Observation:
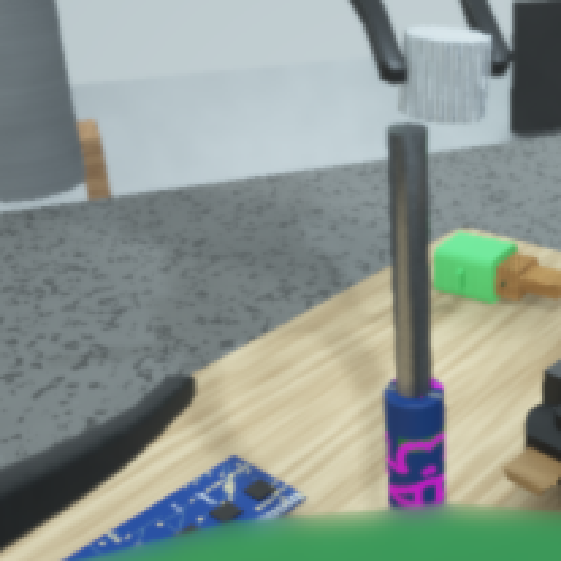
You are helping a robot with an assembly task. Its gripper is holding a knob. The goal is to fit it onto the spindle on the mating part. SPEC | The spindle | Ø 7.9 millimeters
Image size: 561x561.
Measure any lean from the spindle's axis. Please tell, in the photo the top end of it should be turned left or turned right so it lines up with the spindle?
left

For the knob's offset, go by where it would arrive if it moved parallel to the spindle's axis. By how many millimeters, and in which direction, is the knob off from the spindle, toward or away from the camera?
7 mm away from the camera

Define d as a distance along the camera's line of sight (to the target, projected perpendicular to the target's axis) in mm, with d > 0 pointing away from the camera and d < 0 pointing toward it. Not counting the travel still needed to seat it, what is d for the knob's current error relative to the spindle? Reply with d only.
7

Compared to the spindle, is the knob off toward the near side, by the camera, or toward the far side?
Toward the far side, 7 mm.

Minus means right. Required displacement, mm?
7 mm
